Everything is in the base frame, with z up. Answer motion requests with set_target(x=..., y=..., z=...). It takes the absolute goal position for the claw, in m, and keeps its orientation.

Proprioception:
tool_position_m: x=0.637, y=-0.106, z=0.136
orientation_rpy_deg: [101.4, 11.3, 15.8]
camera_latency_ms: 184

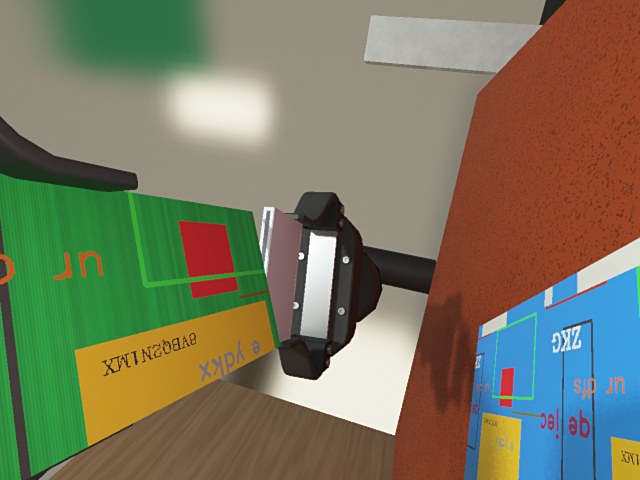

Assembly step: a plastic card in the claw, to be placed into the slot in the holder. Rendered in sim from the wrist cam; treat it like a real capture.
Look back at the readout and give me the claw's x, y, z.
x=0.637, y=-0.106, z=0.136
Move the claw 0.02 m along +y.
set_target(x=0.637, y=-0.086, z=0.136)
